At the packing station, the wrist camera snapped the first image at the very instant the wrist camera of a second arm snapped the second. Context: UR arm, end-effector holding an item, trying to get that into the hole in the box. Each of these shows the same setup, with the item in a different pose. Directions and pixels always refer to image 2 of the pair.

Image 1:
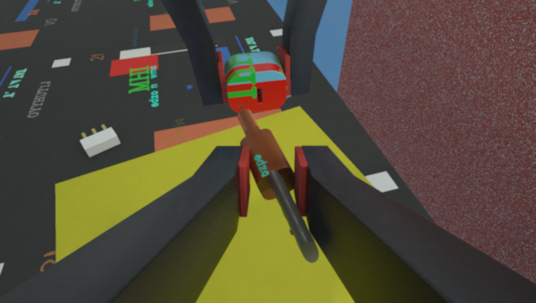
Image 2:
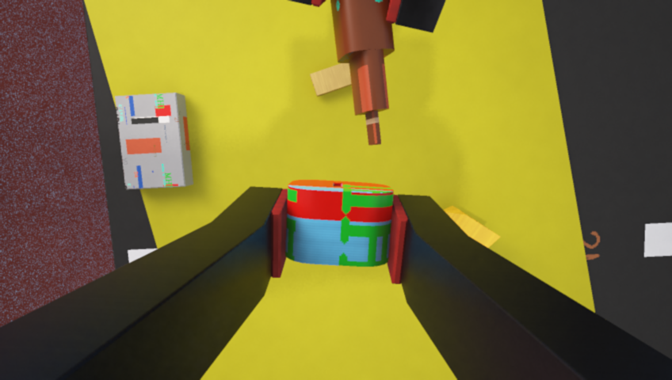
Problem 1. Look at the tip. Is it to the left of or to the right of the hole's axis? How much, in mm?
8.0 mm right

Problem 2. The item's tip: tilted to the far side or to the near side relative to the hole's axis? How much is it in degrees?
0°

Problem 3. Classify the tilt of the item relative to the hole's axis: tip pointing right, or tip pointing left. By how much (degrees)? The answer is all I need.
10° right
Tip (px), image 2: (374, 144)
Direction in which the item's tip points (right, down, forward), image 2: [0.12, 0.99, 0.12]

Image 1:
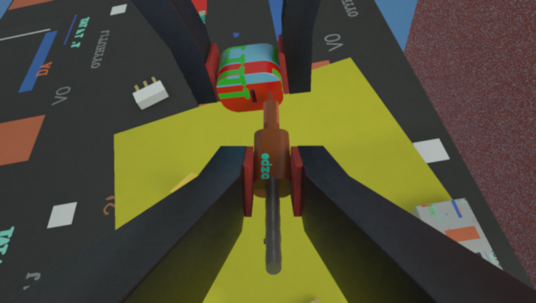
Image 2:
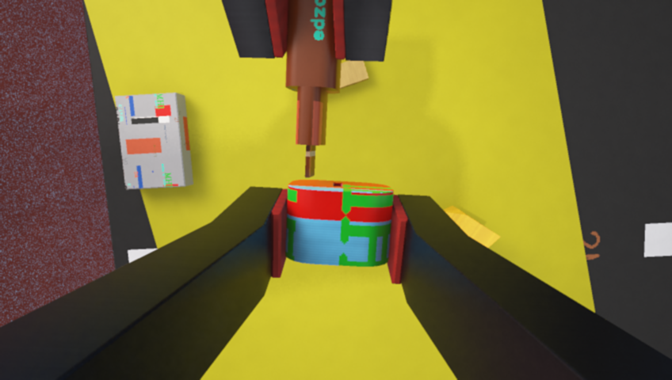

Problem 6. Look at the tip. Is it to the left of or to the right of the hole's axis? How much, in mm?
6.5 mm left

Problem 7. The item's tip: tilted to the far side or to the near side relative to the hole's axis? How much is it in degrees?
0°

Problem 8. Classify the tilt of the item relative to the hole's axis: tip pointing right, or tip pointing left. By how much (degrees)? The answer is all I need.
0°
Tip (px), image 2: (309, 176)
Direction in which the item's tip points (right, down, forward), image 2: [-0.05, 0.99, 0.13]

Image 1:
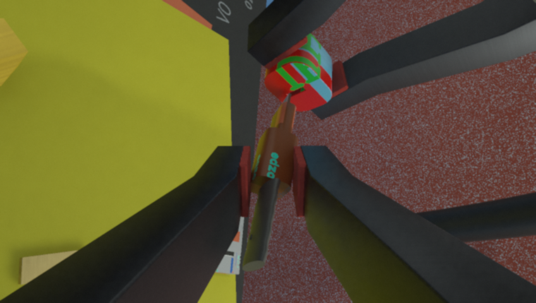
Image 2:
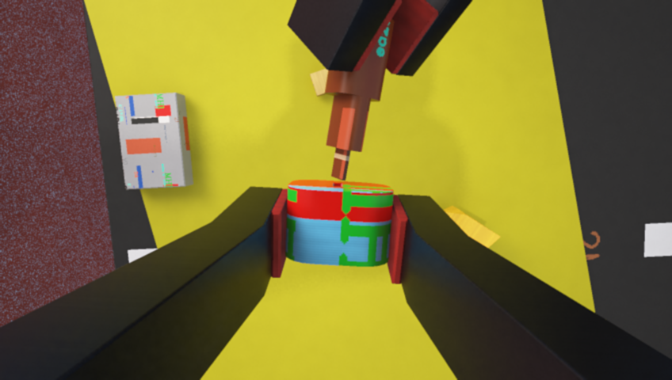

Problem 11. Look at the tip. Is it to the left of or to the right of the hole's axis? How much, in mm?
0.1 mm right

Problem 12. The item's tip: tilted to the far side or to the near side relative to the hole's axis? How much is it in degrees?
0°

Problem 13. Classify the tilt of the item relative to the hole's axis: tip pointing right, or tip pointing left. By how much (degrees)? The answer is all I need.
6° left
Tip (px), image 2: (338, 178)
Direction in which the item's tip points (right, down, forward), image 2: [-0.16, 0.98, 0.14]

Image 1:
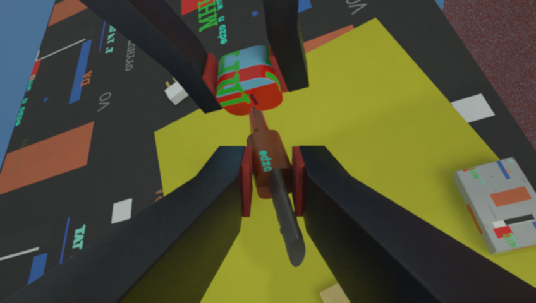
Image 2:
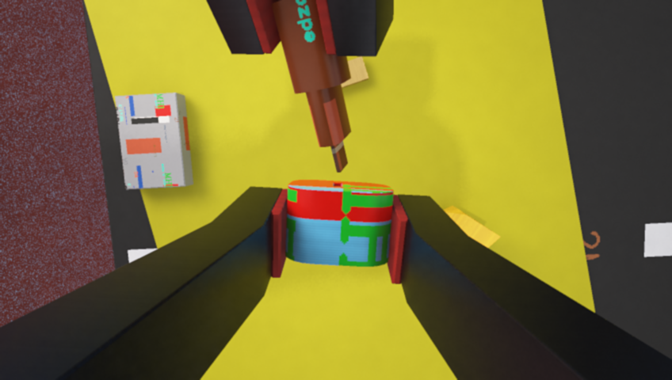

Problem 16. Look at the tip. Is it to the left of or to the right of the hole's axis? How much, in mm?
1.0 mm right

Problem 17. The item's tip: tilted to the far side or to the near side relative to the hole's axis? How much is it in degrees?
14° to the far side

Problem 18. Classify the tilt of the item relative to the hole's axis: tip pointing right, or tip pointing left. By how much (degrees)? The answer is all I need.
16° right
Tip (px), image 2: (342, 168)
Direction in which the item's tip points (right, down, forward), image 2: [0.22, 0.91, 0.36]

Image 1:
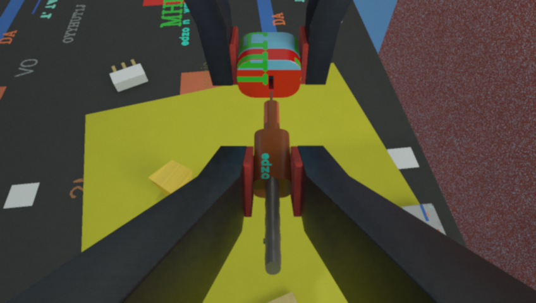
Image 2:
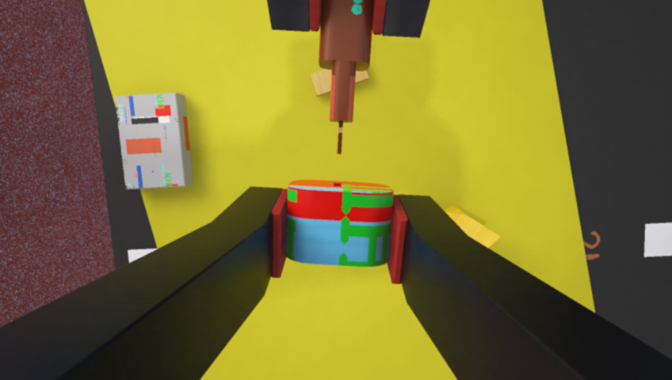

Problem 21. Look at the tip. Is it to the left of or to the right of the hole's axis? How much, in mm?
0.0 mm

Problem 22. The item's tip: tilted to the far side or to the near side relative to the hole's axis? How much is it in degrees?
0°

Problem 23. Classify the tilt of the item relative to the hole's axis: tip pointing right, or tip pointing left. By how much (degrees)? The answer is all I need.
0°
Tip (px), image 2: (339, 153)
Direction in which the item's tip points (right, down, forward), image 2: [-0.05, 0.99, 0.14]

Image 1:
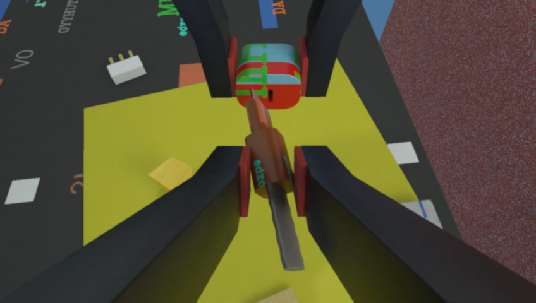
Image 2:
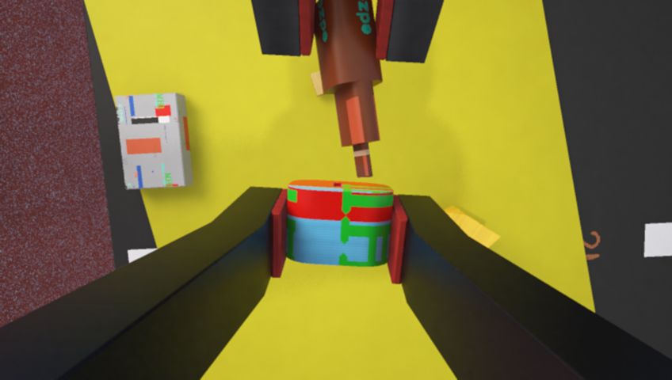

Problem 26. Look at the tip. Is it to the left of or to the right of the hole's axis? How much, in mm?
6.1 mm right

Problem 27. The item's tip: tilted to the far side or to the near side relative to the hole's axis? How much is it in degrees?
3° to the near side

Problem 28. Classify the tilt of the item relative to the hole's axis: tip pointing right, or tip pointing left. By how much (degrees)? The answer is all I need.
11° right
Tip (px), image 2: (364, 177)
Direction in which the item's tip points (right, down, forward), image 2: [0.14, 0.99, 0.08]
